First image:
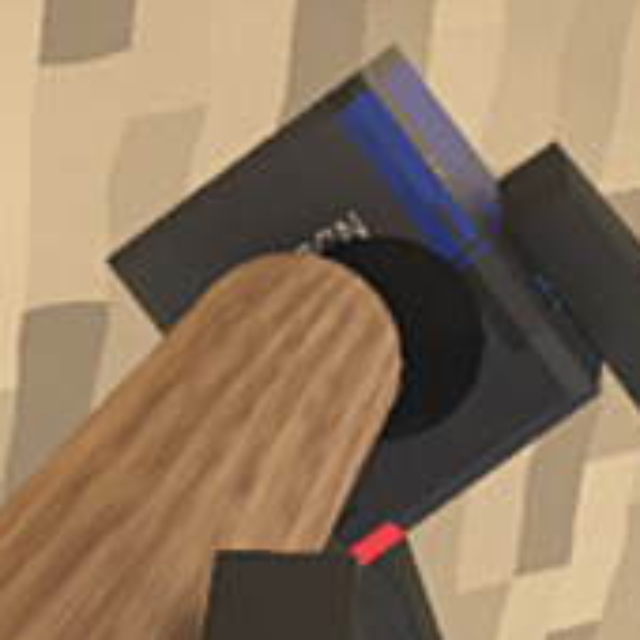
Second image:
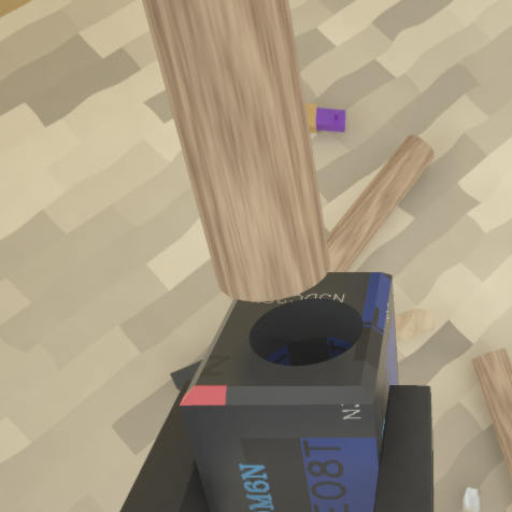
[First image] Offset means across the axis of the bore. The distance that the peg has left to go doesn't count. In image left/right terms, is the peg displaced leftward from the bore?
Yes
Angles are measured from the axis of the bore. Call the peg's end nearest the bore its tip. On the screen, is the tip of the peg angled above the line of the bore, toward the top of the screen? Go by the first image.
Yes
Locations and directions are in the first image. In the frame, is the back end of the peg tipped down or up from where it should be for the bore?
down
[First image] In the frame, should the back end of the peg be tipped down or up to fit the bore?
up
